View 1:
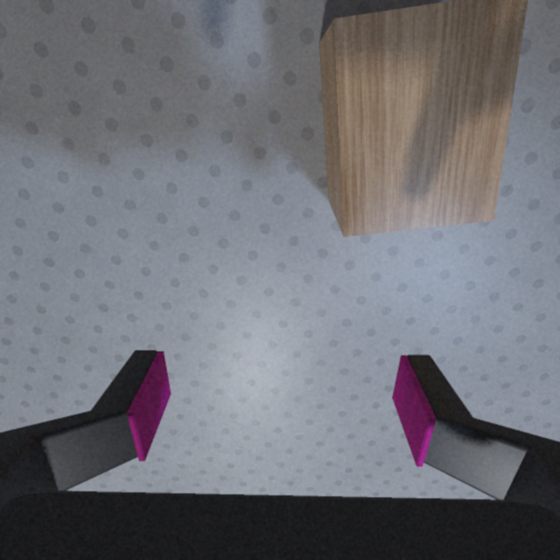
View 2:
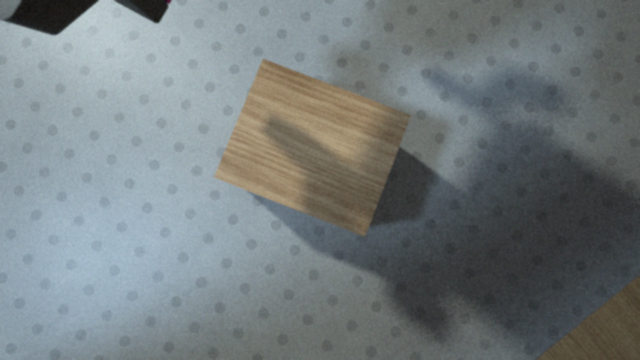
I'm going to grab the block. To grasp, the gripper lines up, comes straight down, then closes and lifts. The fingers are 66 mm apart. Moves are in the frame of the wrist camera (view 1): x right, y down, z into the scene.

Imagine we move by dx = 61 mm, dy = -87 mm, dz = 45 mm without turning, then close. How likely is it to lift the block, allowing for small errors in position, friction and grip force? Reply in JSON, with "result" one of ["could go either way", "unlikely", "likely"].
{"result": "unlikely"}

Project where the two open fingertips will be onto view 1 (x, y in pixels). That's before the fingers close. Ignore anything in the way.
[347, 135] and [506, 137]

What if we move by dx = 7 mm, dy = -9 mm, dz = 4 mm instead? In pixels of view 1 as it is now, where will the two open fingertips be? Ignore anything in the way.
[194, 341] and [414, 344]

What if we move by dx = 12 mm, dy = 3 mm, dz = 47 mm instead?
[232, 351] and [388, 354]

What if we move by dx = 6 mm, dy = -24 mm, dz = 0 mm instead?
[189, 291] and [416, 294]
